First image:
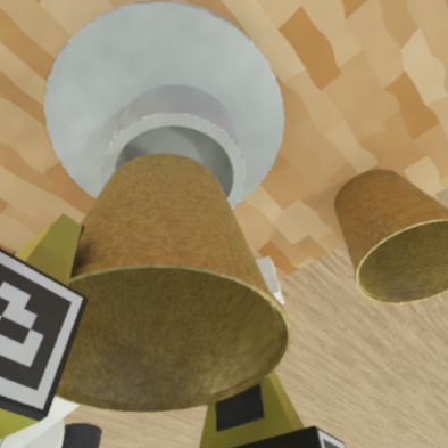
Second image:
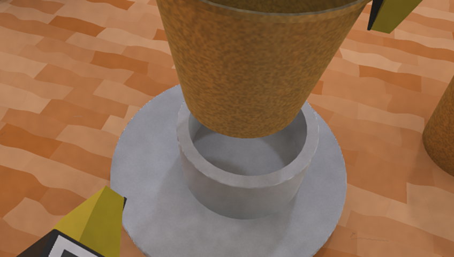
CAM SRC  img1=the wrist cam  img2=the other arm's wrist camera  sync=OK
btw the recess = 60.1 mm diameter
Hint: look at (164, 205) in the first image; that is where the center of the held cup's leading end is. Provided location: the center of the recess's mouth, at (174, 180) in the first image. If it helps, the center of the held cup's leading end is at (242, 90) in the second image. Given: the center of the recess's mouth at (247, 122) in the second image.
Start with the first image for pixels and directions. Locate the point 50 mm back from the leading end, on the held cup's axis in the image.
(158, 307)
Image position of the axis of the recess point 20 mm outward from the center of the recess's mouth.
(172, 205)
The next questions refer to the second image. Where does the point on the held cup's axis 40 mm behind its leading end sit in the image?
(253, 13)
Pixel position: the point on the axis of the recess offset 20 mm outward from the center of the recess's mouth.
(251, 97)
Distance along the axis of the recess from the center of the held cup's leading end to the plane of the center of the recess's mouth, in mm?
23.5 mm
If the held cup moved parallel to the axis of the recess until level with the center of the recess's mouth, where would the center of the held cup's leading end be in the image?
(239, 121)
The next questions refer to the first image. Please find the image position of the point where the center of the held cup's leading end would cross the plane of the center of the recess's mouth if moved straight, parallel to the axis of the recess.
(168, 175)
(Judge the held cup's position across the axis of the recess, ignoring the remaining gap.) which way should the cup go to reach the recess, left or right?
right
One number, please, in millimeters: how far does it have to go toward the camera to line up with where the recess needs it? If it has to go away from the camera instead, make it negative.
-2.3 mm
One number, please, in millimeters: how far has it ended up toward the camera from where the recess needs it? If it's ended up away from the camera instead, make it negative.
+2.3 mm
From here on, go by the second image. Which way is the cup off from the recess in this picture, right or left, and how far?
Left, 4.2 mm
